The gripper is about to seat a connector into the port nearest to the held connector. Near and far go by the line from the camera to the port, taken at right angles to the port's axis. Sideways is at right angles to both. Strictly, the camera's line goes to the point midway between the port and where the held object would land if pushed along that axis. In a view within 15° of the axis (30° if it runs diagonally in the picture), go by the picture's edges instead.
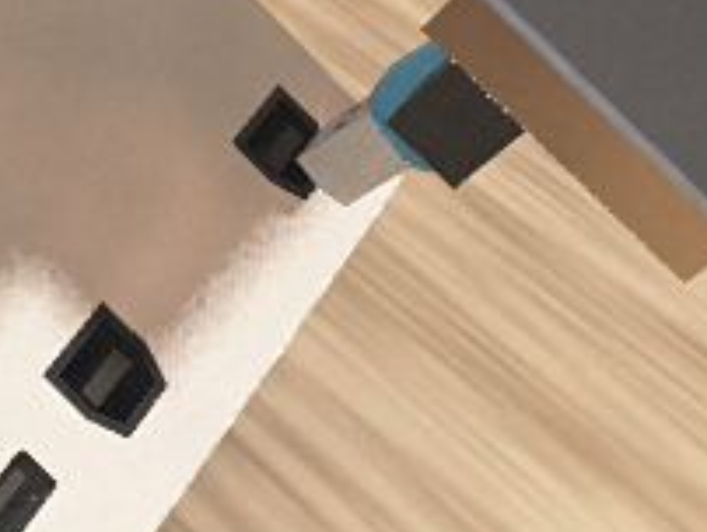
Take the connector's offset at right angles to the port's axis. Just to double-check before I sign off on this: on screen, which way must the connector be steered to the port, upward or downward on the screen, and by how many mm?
Upward, 4.6 mm

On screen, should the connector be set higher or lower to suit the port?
higher

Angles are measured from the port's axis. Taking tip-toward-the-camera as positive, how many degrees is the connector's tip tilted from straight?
7 degrees

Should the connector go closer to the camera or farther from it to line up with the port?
Farther
